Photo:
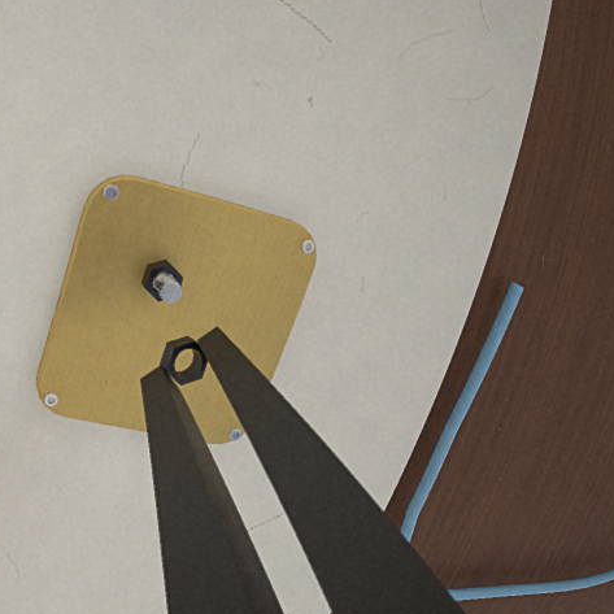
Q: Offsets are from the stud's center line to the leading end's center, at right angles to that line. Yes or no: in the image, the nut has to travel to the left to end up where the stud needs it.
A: No
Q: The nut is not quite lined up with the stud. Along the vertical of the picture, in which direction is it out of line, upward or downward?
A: Downward
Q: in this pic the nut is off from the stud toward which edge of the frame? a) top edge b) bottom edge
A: b
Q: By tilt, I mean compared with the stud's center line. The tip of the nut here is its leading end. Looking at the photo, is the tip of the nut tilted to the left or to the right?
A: To the left.
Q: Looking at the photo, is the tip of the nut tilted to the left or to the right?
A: To the left.
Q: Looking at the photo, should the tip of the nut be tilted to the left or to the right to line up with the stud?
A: To the right.
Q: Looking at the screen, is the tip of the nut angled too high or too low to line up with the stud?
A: Too low
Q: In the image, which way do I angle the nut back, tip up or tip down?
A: Tip up
